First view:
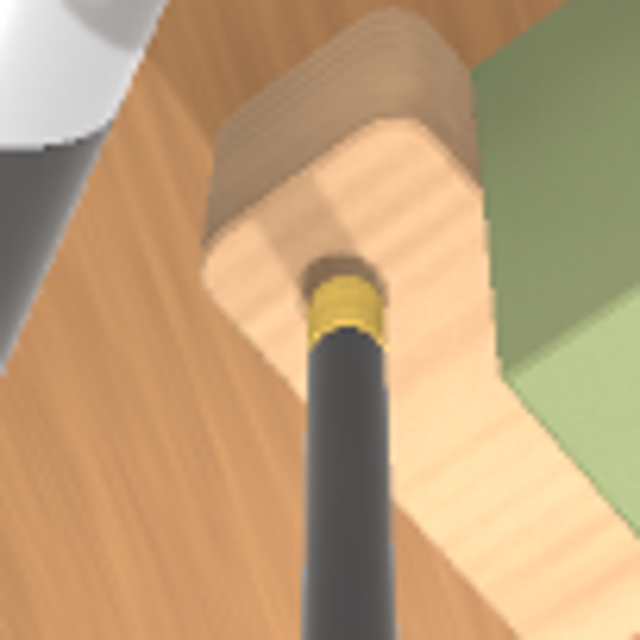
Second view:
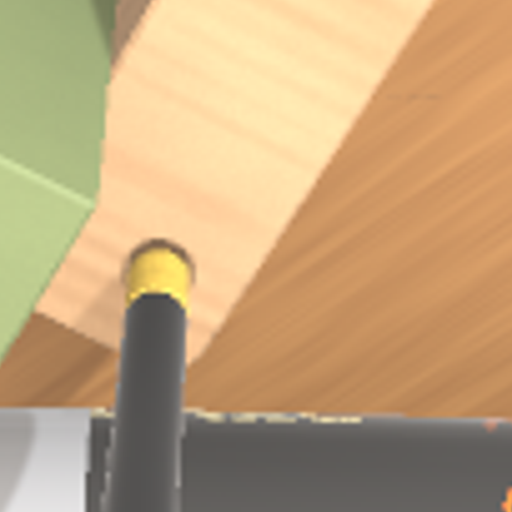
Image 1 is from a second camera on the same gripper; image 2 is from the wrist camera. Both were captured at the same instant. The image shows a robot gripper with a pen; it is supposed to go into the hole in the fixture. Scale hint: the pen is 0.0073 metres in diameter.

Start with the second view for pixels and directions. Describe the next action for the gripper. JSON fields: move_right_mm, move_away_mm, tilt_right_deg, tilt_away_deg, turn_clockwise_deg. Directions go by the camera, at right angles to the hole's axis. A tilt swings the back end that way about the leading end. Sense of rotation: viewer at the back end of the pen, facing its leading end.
{"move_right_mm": -0.2, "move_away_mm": 0.6, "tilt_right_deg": 1, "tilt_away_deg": 0, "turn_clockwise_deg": 0}
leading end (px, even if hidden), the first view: (346, 305)
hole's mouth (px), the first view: (341, 295)
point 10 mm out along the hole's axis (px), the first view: (340, 344)
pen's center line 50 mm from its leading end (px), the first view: (348, 592)
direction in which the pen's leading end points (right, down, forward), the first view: [-0.01, -0.40, 0.92]
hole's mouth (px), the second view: (157, 272)
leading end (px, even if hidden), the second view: (159, 273)
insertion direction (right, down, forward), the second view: [0.03, -0.42, 0.91]
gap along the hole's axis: 1.4 mm
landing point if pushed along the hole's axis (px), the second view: (159, 268)
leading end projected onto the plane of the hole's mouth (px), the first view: (346, 299)
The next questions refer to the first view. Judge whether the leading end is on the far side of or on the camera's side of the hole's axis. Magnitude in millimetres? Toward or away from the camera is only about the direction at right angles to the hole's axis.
far side, 0.4 mm
